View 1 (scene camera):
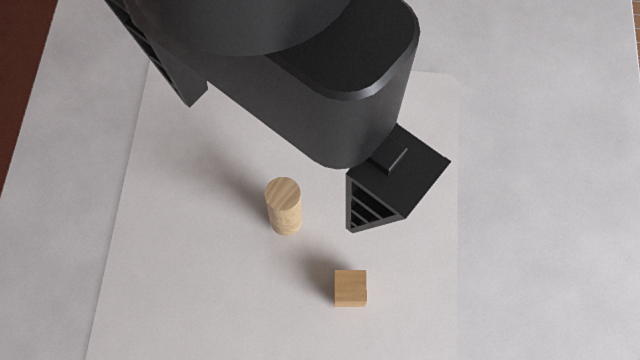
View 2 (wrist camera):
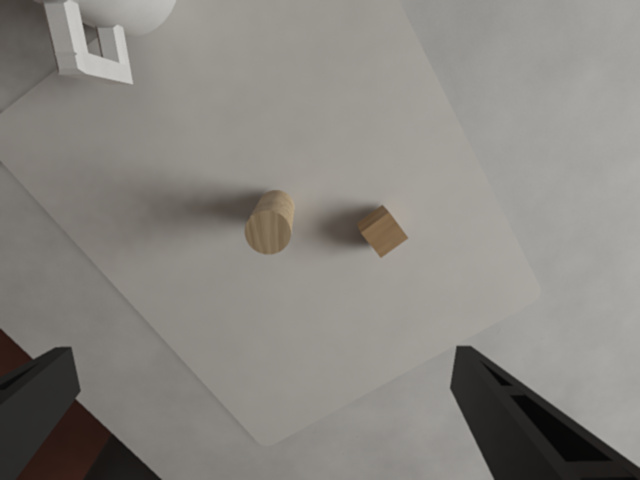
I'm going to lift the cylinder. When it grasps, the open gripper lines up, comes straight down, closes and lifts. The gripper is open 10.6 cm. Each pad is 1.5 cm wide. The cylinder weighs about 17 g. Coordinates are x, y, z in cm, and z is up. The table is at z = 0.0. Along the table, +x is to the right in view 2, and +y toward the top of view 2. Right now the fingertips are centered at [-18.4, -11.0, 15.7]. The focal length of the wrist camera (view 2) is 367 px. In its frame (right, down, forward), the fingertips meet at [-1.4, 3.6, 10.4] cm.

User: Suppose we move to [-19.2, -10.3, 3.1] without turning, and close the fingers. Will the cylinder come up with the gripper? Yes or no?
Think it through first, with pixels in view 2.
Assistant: Open fingertips: [186, 224] and [362, 226]
Their height above the table: 3.1 cm
Way in: clear.
The fingers overlap it by 3.0 cm from their tips.
Width at the pads: 2.3 cm
Once gripped, the pads press on it head-on.
Weight: about 17 g
Center of mass: [272, 218], 0.5 cm horizontally from the middle of where it's gripped
The pads can hold that.
Answer: Yes
